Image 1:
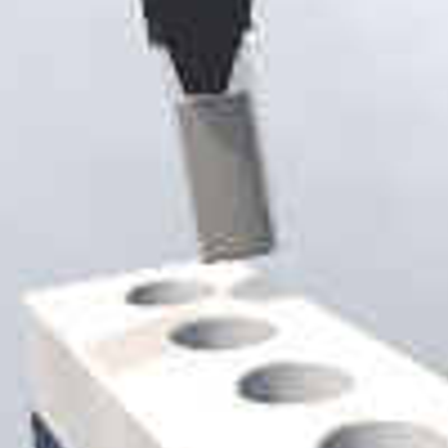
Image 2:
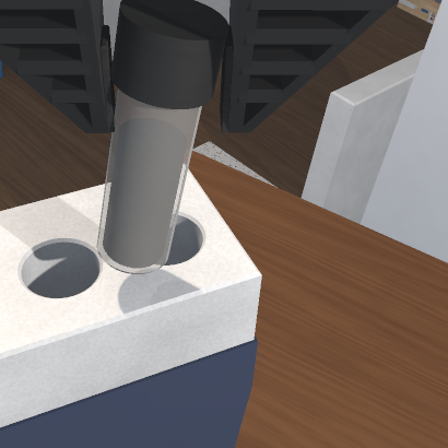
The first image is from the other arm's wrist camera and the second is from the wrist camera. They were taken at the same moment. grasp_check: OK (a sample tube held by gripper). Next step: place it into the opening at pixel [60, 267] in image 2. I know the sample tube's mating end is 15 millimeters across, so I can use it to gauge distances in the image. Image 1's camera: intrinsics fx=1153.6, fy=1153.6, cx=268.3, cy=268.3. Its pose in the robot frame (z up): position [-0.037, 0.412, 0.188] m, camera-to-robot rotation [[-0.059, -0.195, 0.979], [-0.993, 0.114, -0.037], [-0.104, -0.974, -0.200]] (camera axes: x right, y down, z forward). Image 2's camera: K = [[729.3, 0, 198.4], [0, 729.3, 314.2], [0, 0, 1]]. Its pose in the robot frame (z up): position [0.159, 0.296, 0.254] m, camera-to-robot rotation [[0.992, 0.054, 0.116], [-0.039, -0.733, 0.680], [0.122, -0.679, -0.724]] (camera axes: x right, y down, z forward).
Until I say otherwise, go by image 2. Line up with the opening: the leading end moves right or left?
Left
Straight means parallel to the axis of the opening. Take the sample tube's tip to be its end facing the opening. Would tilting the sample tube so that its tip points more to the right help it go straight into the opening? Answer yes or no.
yes
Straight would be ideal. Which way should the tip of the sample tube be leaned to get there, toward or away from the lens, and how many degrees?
Away from the lens, 4°
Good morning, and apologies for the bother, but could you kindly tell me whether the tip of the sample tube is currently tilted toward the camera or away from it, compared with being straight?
Toward
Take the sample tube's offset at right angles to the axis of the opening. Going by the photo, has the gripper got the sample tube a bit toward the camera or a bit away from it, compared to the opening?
A bit toward the camera, 5.9 mm.
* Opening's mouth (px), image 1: (224, 330)
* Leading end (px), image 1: (239, 255)
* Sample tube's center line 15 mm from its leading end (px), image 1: (225, 171)
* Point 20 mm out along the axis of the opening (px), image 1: (216, 212)
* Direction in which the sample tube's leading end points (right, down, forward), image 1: [0.17, 0.98, 0.12]
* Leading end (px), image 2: (132, 253)
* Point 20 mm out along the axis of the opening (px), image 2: (48, 196)
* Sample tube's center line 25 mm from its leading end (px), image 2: (150, 149)
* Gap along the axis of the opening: 7.8 mm
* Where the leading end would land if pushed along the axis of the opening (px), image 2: (134, 278)
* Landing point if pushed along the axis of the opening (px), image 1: (242, 297)
